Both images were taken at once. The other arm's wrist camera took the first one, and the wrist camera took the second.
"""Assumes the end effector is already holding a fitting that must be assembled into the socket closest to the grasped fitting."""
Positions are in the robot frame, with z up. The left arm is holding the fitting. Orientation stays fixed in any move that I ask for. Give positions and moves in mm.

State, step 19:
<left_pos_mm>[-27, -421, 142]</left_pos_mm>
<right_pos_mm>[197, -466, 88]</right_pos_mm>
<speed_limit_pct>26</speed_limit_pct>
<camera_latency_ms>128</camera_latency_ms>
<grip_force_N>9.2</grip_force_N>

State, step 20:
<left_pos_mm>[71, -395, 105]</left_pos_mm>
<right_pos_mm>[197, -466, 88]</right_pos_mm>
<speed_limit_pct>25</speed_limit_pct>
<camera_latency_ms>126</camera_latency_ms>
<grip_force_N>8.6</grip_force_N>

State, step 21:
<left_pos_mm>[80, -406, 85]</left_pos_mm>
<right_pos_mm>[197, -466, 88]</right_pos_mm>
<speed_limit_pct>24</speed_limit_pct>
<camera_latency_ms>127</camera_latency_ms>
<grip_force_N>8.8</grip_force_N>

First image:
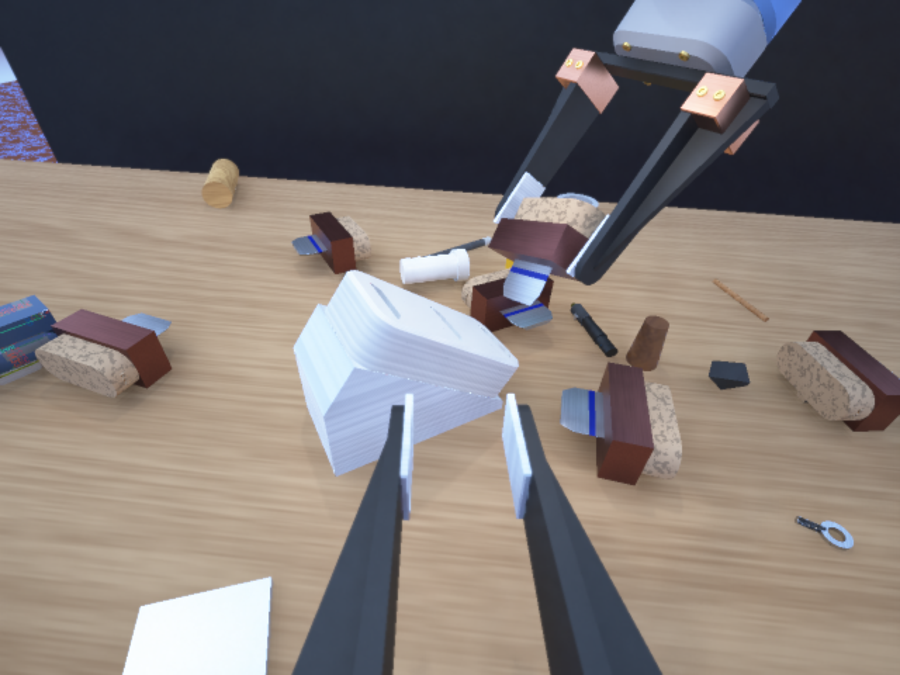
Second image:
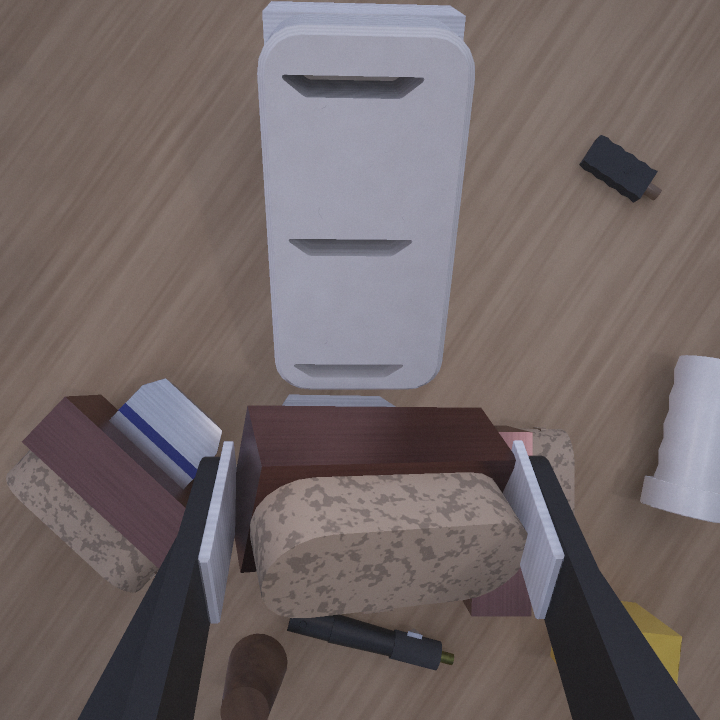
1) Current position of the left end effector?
[80, -406, 85]
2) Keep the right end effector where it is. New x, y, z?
[197, -466, 88]
